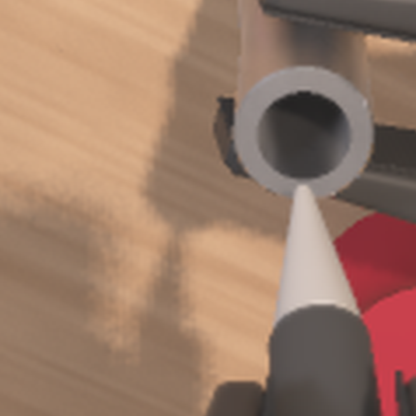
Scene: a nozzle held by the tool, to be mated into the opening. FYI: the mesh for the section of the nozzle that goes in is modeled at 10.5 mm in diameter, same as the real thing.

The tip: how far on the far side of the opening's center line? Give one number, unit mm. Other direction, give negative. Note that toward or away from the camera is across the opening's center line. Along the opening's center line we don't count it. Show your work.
Tip at [303, 192], opening at [303, 136]
Gap along the axis ≈ 11.3 mm
Pushed straight in, it lands at [303, 155]
Its miss has a component of 19.5 px farther from the camera
Scale that way ≈ 7.17 px/mm
Offset = 19.5 / 7.17 = 2.7 mm
=> 2.7
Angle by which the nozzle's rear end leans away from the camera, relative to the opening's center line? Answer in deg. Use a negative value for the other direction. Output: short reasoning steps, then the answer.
Tip at [303, 192]
30 mm back along its center line: [318, 333]
If it were straight, that would be at [303, 309]
The difference has a component of 25.0 px farther from the camera
At about 8.01 px/mm, that's 25.0 / 8.01 = 3.1 mm
Its rear end leans asin(3.1 / 30) = 6° that way, so its tip points closer to the camera
=> 6
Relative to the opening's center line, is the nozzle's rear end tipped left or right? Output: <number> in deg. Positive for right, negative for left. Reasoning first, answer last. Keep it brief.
Tip at [303, 192]
30 mm back along its center line: [318, 333]
If it were straight, that would be at [303, 309]
The difference has a component of 15.3 px right
At about 9.19 px/mm, that's 15.3 / 9.19 = 1.7 mm
Its rear end leans asin(1.7 / 30) = 3° that way, so its tip points left
=> 3
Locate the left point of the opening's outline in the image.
[256, 136]
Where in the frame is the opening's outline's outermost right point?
[351, 136]
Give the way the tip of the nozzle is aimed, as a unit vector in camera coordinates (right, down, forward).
[-0.06, -0.63, 0.77]
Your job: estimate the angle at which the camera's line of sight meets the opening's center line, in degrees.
23 degrees
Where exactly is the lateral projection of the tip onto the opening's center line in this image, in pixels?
[304, 172]
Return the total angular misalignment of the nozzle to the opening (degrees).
7 degrees
